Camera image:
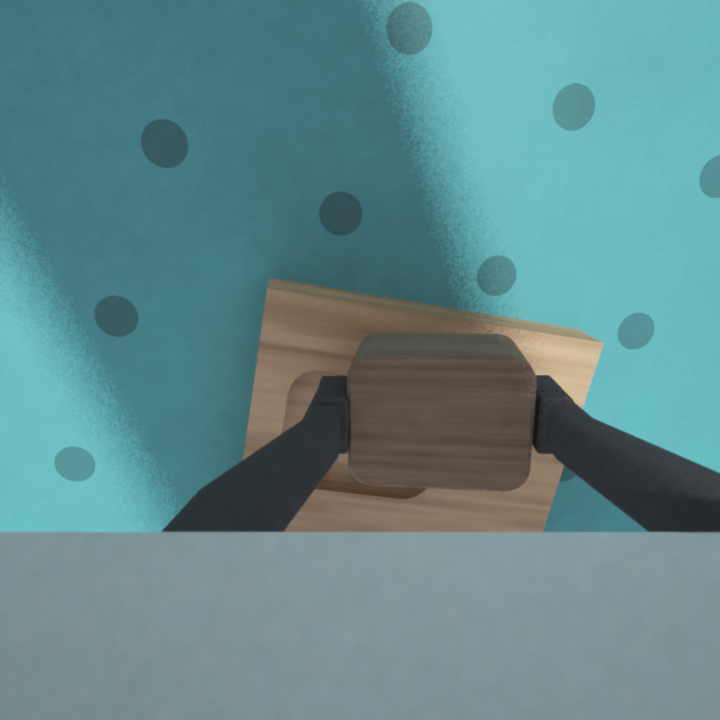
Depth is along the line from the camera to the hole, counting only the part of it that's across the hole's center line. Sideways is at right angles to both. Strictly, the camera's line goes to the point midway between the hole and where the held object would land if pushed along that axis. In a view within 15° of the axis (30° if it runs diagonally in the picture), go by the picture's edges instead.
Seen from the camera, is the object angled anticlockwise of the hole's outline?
Yes

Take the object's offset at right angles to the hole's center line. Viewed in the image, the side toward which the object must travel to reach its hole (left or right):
Left

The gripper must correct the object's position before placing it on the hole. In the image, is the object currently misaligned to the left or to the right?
To the right

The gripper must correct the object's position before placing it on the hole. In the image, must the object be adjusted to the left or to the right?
To the left

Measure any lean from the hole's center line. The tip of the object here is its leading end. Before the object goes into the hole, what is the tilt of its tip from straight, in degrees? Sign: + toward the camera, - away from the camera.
-7°

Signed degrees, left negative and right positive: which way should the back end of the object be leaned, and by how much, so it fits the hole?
+9°

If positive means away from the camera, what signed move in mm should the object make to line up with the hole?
+10.3 mm

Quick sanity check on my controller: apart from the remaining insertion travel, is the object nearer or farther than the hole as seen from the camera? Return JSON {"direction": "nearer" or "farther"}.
{"direction": "nearer"}
